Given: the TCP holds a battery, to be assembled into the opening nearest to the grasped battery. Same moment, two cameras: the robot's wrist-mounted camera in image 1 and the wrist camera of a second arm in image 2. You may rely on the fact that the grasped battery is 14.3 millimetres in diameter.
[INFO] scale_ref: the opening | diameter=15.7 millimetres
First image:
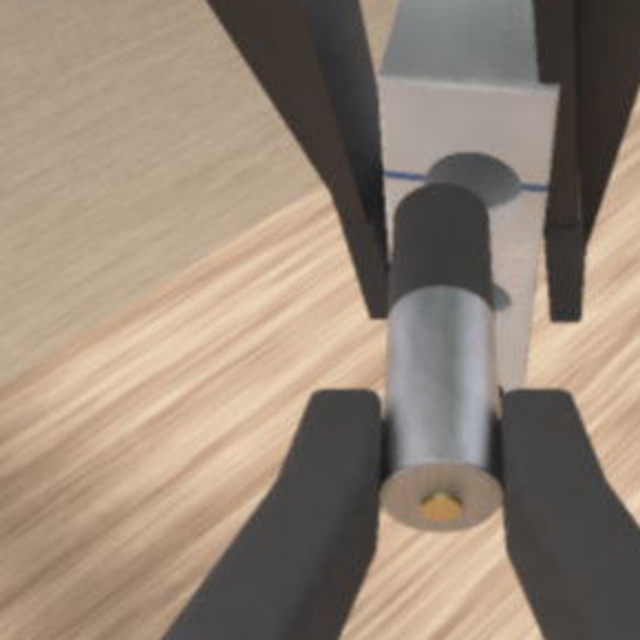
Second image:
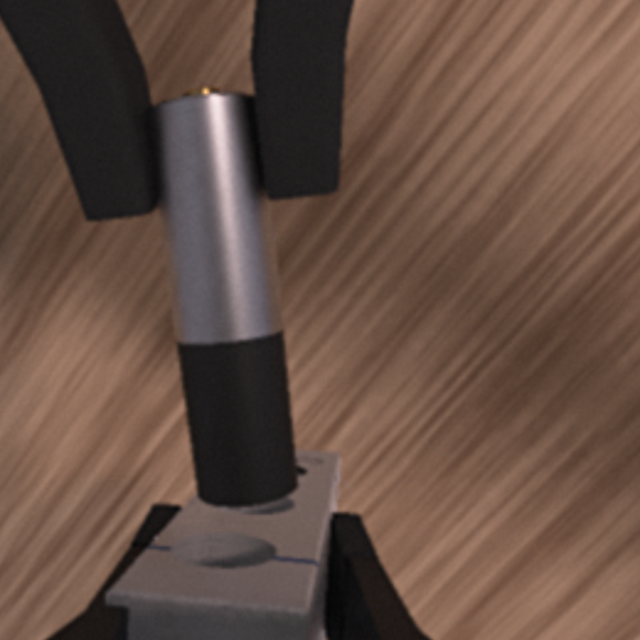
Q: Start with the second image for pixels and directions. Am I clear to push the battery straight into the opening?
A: No. Swing the battery's tail end 9 deg right and 5 deg to the far side, pivoting on its tip. Move the battery 0.31 cm left and 0.33 cm to the far side. Then push it straight in.
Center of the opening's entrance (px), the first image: (473, 191)
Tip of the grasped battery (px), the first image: (441, 221)
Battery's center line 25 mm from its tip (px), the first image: (441, 342)
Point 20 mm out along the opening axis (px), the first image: (456, 287)
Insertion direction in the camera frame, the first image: [0.14, -0.81, 0.58]
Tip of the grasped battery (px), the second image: (248, 491)
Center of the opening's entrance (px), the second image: (224, 549)
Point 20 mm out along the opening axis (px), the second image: (229, 415)
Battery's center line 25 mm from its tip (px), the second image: (227, 311)
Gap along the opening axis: 0.99 cm
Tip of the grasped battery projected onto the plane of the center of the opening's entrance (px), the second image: (245, 557)
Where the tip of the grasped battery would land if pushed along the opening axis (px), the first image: (450, 175)
